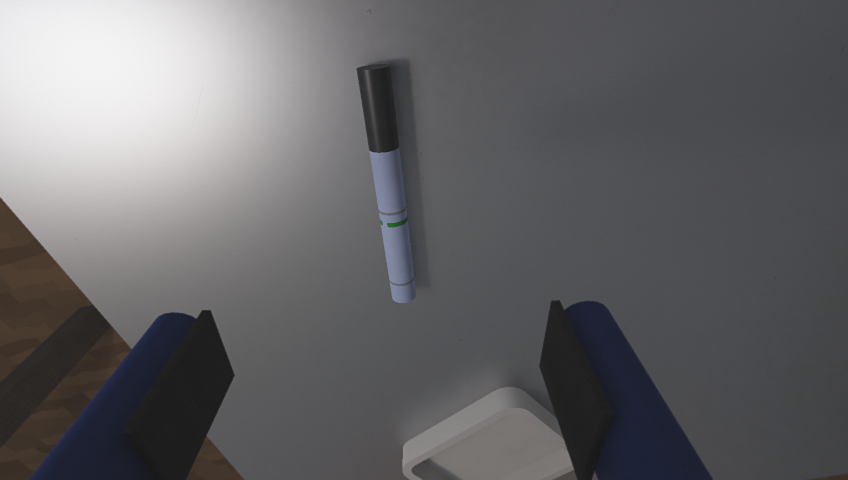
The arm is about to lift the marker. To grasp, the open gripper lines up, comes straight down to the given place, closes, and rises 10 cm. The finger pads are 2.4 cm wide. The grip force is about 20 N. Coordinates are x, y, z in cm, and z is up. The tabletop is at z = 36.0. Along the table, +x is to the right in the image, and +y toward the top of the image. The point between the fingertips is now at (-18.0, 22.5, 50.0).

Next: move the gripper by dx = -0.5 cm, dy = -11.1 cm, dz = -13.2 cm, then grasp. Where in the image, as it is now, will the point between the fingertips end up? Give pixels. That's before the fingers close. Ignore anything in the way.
(396, 318)

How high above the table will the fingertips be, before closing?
0.9 cm

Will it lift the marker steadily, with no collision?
No.

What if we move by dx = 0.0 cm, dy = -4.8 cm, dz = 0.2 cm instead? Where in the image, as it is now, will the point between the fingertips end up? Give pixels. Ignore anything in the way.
(391, 454)

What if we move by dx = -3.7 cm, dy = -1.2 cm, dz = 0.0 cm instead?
(254, 373)

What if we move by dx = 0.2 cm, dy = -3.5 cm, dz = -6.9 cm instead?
(403, 285)

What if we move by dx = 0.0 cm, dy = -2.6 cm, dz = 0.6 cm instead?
(388, 420)
